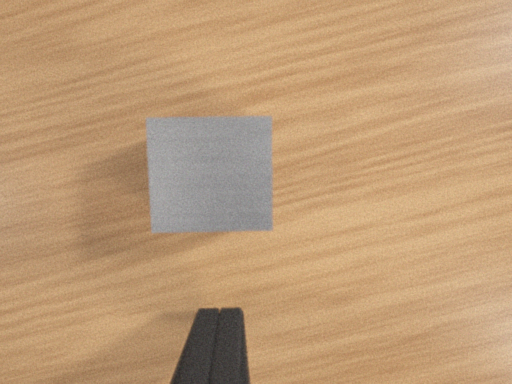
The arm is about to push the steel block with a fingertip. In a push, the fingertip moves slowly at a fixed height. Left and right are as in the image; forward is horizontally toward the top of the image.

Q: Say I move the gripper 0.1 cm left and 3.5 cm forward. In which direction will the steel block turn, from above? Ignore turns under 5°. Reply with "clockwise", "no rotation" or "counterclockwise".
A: no rotation

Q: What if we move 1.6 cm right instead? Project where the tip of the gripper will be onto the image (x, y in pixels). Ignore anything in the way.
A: [275, 328]

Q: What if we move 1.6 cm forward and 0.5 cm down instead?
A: [222, 268]
